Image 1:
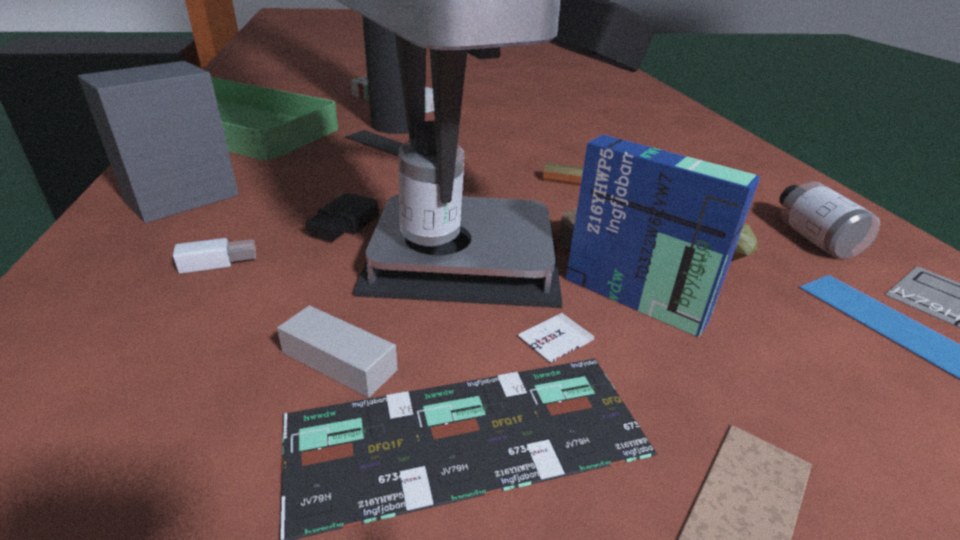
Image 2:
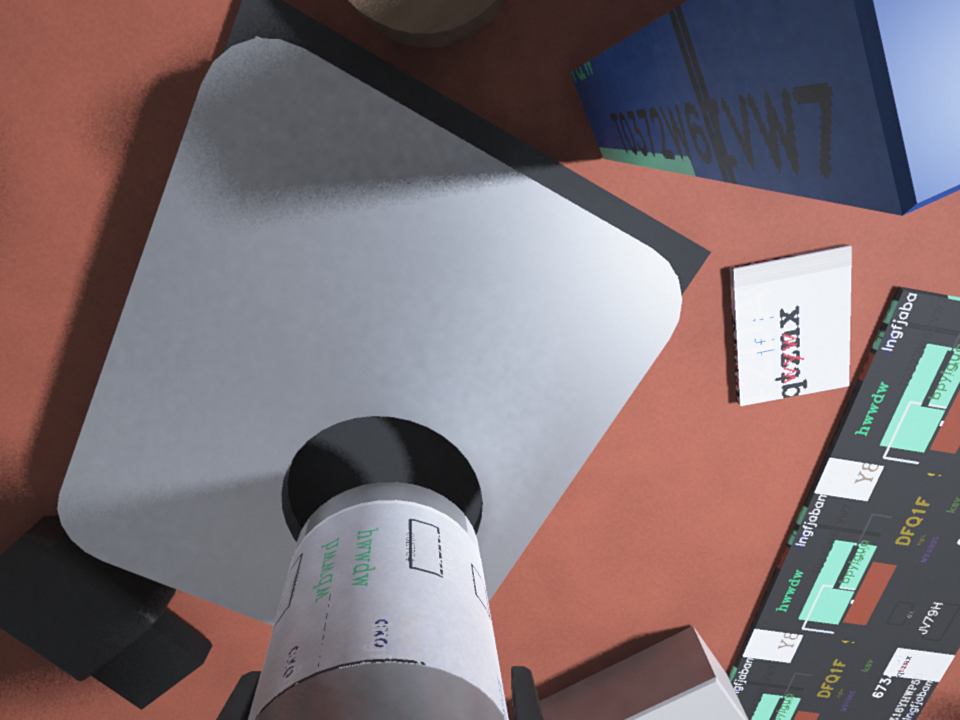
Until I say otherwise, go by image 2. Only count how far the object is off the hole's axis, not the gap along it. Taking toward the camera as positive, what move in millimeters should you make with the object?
5.4 mm
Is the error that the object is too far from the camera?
Yes
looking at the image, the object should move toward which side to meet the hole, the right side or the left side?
the left side
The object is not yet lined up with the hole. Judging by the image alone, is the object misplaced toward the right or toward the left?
Toward the right
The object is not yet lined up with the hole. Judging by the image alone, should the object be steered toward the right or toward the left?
Toward the left
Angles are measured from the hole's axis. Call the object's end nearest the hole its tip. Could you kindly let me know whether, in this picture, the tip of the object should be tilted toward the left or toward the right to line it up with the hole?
The tip should be tilted toward the right.
